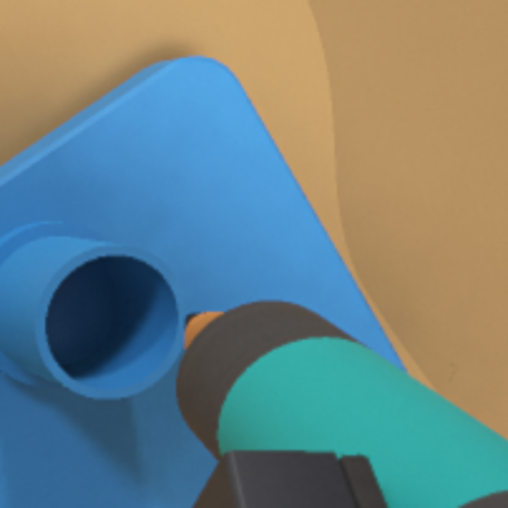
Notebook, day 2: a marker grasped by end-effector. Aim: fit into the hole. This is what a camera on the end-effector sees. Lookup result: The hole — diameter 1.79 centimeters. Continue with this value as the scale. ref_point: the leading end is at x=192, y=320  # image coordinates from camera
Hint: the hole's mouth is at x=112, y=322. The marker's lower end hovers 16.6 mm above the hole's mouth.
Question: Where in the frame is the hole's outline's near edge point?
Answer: x=48, y=305

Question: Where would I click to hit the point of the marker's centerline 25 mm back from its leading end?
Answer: x=263, y=382

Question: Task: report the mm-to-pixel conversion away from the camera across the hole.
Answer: 7.3

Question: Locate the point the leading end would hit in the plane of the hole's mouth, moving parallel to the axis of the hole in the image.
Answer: x=136, y=305

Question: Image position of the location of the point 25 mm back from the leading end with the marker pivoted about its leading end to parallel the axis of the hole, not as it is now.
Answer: x=300, y=347

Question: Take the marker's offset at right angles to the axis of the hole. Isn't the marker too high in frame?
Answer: Yes

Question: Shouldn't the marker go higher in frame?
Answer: No

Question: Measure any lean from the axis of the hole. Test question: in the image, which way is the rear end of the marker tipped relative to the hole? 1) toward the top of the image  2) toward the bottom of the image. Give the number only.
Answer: 2

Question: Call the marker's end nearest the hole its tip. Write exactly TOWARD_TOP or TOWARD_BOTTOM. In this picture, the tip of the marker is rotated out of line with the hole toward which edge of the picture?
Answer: TOWARD_TOP

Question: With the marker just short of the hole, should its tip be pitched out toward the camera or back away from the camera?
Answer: Out toward the camera

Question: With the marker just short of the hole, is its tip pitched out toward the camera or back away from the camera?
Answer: Back away from the camera

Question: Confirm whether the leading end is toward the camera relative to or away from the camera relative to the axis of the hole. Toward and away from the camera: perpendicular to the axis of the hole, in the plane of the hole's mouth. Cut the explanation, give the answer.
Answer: Away

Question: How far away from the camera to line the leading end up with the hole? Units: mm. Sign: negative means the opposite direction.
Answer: -3
